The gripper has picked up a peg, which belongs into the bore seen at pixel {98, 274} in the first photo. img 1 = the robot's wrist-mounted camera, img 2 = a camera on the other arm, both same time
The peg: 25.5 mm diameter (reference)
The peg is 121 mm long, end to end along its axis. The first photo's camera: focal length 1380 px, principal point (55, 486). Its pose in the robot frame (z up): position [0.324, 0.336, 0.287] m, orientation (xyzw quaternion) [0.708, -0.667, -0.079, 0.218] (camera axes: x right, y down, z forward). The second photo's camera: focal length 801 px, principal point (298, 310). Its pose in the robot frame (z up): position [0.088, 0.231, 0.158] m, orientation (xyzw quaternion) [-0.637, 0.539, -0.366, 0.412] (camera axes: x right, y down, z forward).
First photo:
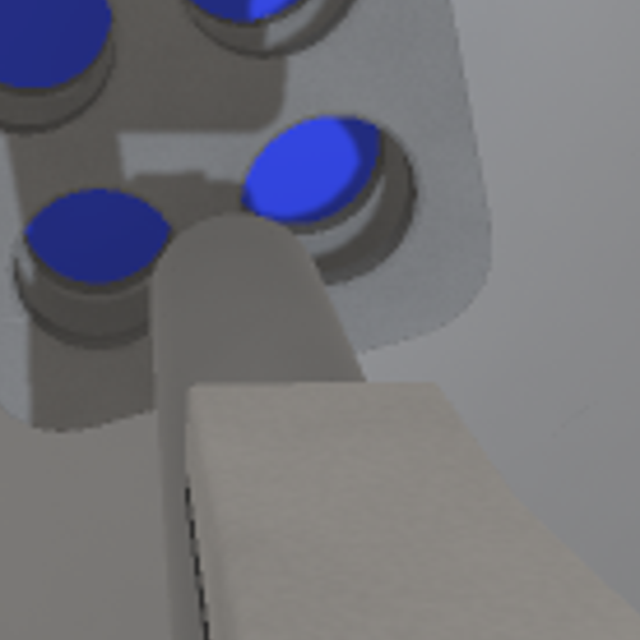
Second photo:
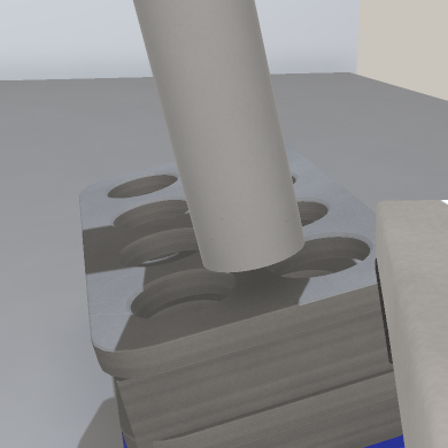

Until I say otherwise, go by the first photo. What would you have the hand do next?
Swing the peg's back end 3° away from the camera, pivoting on its tip. Shift the peg 20.0 mm left and 4.1 mm towards the camera. Then slide it straight in.
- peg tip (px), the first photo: (234, 296)
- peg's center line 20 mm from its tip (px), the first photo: (245, 340)
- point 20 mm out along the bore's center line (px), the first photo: (99, 321)
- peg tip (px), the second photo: (253, 251)
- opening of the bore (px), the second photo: (181, 292)
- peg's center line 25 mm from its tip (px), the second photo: (230, 151)
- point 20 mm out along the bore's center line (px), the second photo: (161, 218)
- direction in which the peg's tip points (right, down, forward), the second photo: [0.20, 0.90, 0.39]
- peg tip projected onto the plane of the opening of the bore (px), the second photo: (260, 281)
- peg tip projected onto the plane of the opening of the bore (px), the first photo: (229, 278)
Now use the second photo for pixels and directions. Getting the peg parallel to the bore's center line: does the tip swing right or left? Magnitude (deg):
1° left
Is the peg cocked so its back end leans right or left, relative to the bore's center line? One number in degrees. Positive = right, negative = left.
-1
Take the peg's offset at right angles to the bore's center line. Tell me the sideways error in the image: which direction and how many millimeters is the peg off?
Right, 19.8 mm
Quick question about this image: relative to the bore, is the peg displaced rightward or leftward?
It's displaced rightward.
